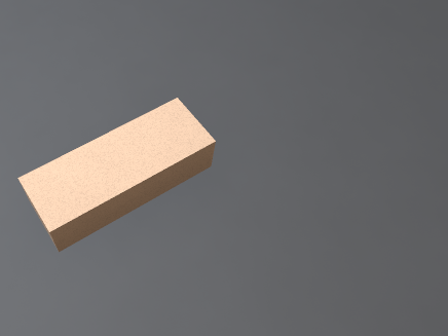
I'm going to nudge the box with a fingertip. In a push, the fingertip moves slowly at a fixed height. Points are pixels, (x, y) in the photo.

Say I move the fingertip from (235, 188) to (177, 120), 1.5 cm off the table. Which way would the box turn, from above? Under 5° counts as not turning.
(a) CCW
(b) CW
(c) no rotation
a
